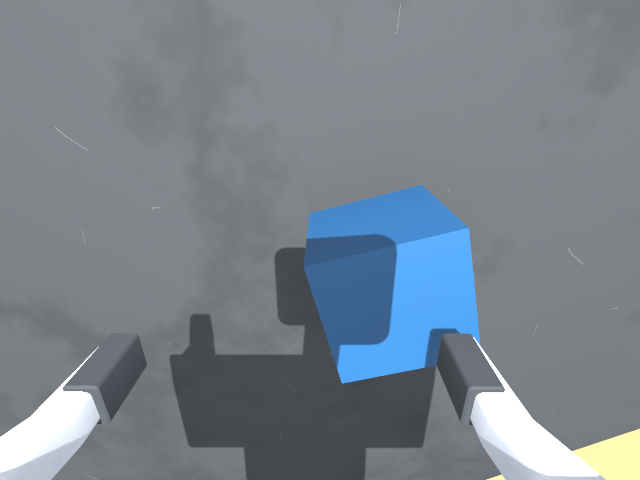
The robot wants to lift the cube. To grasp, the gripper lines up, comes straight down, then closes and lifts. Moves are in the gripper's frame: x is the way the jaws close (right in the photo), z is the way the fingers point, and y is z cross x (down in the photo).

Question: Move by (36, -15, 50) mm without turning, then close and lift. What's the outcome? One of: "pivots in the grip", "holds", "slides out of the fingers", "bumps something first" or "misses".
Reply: holds

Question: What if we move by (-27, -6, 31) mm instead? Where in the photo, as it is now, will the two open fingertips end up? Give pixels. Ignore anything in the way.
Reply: (109, 281) and (345, 281)

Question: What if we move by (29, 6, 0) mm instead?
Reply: (239, 365) and (528, 366)
